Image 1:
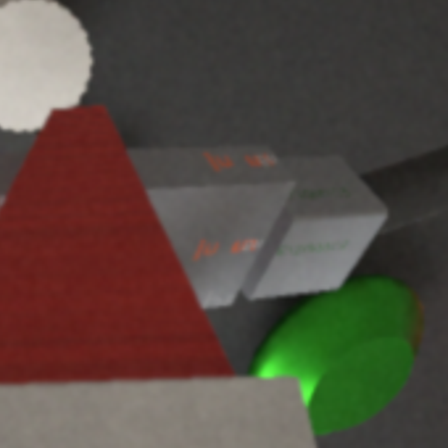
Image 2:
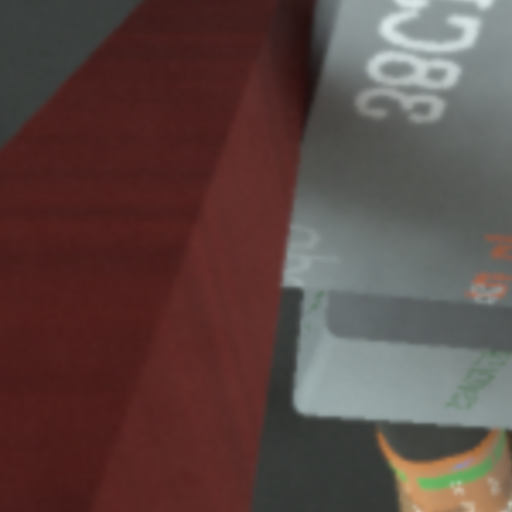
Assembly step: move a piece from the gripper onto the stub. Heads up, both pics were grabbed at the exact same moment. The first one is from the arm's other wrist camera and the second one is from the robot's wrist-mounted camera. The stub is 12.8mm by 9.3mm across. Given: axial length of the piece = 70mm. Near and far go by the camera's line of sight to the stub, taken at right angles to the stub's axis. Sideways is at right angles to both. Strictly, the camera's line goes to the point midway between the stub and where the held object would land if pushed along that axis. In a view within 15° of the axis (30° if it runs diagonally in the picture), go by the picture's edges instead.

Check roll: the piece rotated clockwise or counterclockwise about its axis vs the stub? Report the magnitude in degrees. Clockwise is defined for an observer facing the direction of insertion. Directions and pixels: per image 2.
clockwise, 13°
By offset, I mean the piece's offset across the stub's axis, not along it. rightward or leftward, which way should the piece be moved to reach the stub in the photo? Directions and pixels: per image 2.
leftward
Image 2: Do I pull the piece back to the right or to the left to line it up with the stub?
left
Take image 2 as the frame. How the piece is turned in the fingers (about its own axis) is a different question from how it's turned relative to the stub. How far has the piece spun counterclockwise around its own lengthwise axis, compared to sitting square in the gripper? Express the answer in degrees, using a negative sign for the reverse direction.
0
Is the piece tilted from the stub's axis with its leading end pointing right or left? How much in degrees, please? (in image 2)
left, 16°
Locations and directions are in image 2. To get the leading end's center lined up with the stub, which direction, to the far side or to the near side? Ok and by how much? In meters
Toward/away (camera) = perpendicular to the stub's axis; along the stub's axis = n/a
far side, 0.0039 m
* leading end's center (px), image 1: x=337, y=222
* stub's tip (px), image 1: x=365, y=206
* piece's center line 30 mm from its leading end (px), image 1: x=194, y=233
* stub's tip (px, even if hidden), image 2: x=401, y=320
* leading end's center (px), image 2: x=417, y=327
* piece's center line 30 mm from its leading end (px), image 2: x=500, y=183
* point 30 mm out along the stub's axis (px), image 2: x=357, y=202
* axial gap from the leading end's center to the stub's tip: 0.0090 m
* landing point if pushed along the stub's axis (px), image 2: x=427, y=356
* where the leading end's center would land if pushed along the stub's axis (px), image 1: x=379, y=208
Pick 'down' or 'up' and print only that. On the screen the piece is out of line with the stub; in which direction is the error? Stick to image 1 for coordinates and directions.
down
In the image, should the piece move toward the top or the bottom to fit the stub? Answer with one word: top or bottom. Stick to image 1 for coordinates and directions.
top
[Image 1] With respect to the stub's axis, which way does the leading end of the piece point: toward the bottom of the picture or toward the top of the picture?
down
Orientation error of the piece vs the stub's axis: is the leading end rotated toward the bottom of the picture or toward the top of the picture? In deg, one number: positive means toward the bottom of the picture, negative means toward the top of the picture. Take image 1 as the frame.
12
